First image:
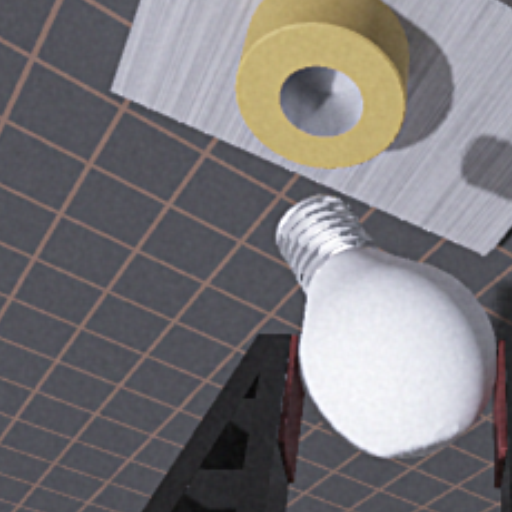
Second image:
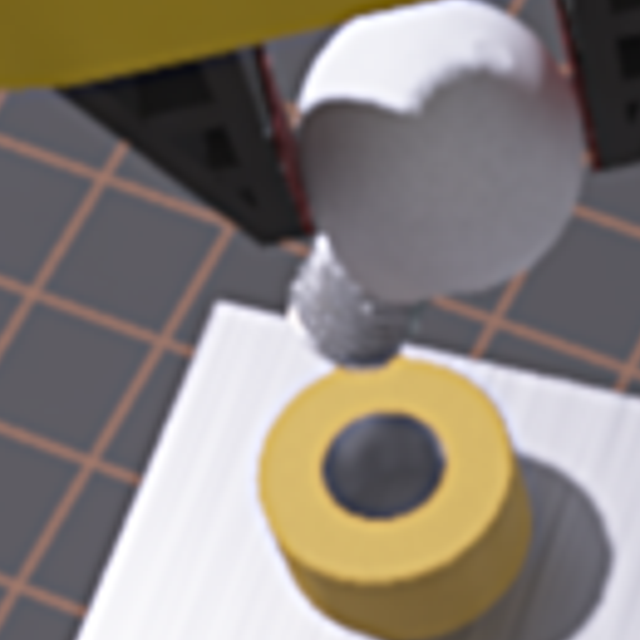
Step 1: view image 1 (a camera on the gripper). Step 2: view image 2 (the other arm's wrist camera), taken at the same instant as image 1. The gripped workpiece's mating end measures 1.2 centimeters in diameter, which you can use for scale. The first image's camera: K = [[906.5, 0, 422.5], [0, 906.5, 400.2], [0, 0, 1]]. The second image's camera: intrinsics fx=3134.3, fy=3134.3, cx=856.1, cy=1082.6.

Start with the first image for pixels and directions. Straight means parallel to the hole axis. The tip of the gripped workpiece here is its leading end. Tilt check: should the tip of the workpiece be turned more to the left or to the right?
right
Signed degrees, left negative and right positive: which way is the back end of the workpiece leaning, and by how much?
+29°
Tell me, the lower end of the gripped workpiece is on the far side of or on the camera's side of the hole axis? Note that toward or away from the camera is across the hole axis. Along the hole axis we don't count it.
far side
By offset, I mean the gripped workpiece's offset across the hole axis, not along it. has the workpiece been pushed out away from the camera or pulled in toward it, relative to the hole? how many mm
pushed out away from the camera, 1 mm
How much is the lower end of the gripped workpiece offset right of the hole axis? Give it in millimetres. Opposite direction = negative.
1
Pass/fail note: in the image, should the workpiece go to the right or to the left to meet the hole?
To the left
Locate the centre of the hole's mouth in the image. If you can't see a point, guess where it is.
[321, 102]
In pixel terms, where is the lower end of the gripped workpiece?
[312, 226]
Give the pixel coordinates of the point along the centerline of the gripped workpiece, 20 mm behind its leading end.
[374, 322]
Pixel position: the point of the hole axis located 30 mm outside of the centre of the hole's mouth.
[301, 235]
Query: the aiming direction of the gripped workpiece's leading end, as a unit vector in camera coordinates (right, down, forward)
[-0.47, -0.73, 0.50]
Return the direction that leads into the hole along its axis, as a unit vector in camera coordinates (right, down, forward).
[0.03, -0.81, 0.59]
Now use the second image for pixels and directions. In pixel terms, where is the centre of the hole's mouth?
[383, 465]
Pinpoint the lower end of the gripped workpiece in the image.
[346, 323]
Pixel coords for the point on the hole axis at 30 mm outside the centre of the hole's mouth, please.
[325, 300]
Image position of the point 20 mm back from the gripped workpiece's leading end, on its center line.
[415, 195]
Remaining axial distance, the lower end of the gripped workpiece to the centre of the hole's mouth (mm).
27 mm
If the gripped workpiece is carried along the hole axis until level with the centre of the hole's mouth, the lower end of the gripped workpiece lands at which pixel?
[397, 471]
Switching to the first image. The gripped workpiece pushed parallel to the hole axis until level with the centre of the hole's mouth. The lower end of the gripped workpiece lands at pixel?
[329, 108]
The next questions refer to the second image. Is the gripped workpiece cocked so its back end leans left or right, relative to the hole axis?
right
